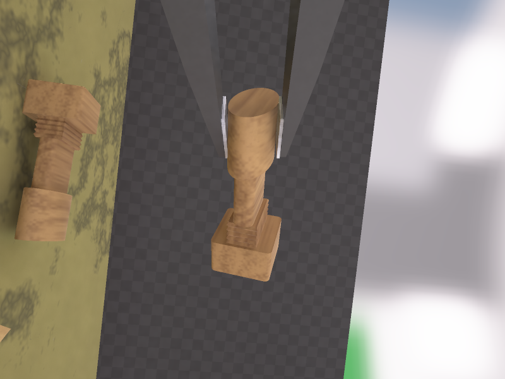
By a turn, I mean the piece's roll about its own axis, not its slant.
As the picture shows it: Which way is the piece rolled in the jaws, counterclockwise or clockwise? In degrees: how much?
Clockwise, 14 degrees
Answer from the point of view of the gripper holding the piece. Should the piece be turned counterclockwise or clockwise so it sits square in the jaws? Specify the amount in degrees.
Counterclockwise, 14 degrees
